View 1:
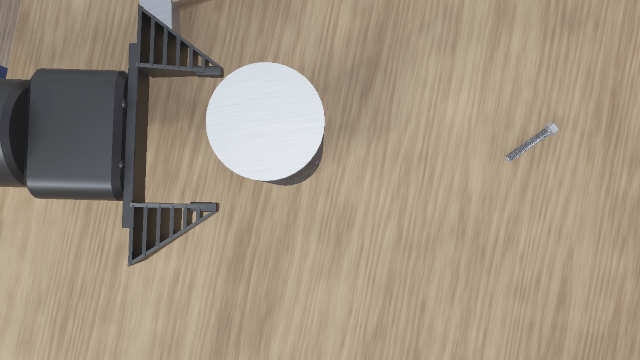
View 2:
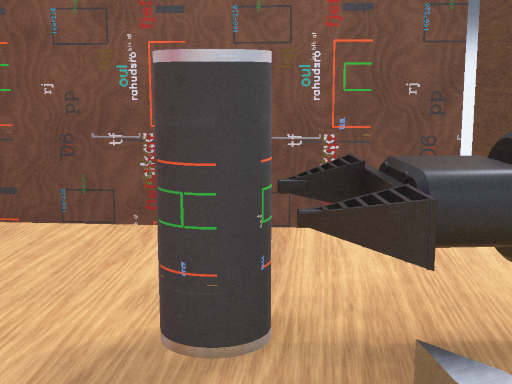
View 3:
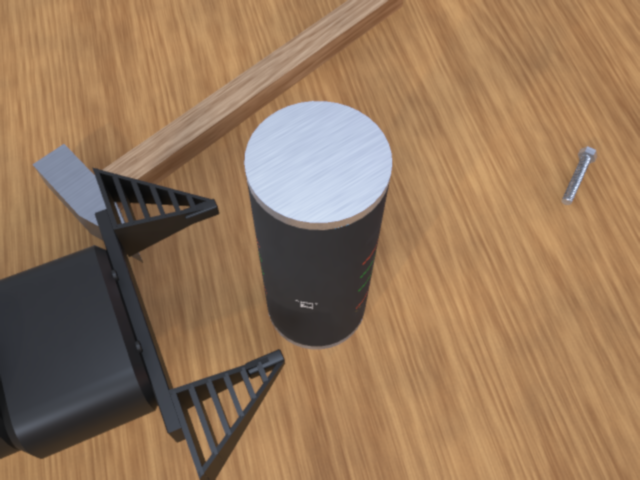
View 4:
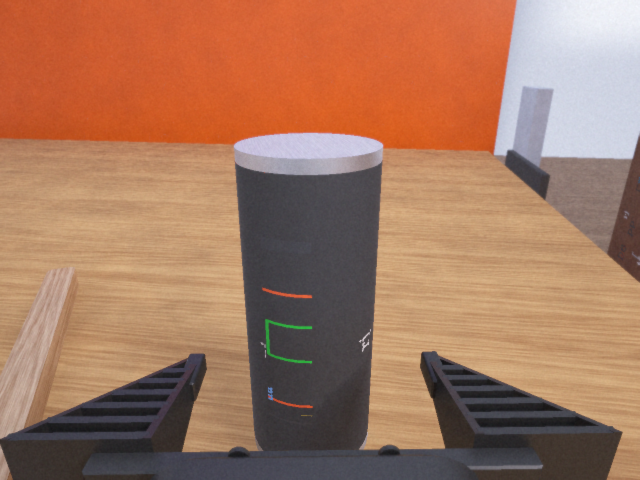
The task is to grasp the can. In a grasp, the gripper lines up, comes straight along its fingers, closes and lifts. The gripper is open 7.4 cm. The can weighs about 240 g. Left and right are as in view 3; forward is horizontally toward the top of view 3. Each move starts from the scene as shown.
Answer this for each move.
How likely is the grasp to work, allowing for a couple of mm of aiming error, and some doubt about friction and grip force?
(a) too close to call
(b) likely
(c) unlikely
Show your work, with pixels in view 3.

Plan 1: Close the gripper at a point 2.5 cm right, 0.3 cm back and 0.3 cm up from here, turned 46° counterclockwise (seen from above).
Open fingertips: [226, 254] and [385, 307]
Their height above the table: 6.8 cm
Way in: clear.
The fingers overlap it by 0.8 cm from their tips.
They only catch its edge, so the first finger pushes it aside.
Answer: c

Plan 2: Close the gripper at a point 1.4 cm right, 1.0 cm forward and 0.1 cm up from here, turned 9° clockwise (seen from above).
Open fingertips: [262, 187] and [301, 331]
Their height above the table: 6.7 cm
Way in: clear.
The fingers overlap it by 1.0 cm from their tips.
They meet a corner or a slope.
That's too steep for friction to hold.
Answer: c

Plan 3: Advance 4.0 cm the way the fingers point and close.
Open fingertips: [298, 181] and [366, 314]
Their height above the table: 6.6 cm
Way in: clear.
The fingers overlap it by 3.2 cm from their tips.
Width at the pads: 5.2 cm
Once gripped, the pads press on it head-on.
Weight: about 240 g
Center of mass: [317, 245]
The pads can hold that.
Answer: b
